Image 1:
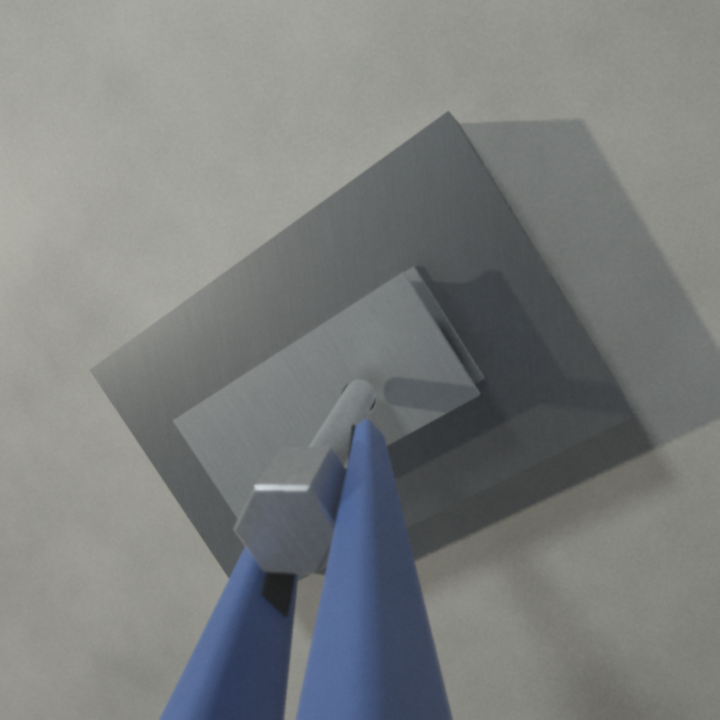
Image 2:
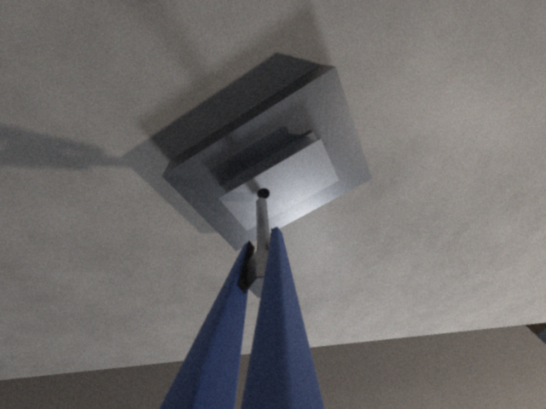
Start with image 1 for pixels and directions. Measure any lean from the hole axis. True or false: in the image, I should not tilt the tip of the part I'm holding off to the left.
True
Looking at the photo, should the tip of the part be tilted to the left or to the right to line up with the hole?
To the right.
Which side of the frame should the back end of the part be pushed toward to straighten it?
Left
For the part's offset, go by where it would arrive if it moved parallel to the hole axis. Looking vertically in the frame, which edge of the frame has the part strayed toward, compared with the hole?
The top edge
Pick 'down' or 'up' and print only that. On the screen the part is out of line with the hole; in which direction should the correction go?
down
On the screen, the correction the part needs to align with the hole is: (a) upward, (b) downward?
(b) downward
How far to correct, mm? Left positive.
2 mm
